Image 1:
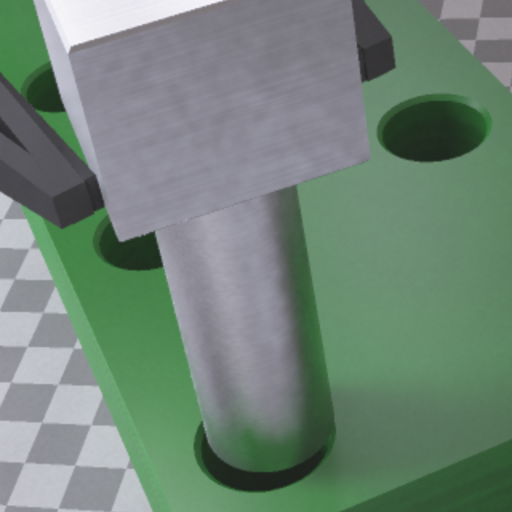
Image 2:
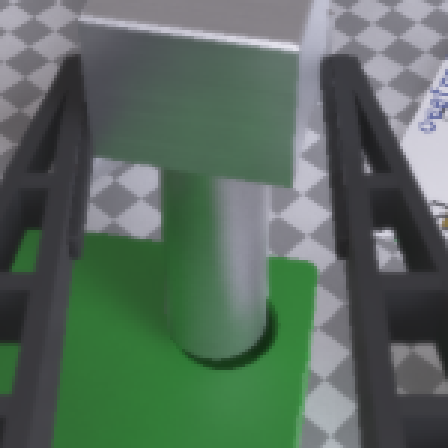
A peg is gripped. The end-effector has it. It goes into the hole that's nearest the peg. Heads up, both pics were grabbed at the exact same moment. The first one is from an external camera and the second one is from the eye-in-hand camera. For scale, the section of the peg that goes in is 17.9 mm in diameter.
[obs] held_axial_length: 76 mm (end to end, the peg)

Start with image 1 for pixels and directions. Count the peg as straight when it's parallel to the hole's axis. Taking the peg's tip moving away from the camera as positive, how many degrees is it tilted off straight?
2°
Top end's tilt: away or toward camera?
toward
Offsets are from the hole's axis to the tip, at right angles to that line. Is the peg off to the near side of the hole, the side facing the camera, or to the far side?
far
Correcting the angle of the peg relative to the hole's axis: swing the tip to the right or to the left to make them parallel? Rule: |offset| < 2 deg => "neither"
neither
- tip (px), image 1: [269, 421]
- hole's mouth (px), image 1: [264, 436]
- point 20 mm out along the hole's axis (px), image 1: [240, 332]
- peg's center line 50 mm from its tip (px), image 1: [210, 135]
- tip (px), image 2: [216, 318]
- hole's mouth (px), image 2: [224, 323]
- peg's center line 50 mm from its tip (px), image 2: [213, 111]
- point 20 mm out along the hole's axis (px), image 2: [223, 253]
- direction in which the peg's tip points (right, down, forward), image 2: [0.00, 0.75, 0.66]
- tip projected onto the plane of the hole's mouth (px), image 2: [216, 324]
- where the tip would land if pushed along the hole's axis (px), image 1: [272, 430]
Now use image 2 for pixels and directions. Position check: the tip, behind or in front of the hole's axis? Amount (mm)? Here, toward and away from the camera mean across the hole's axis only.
0 mm
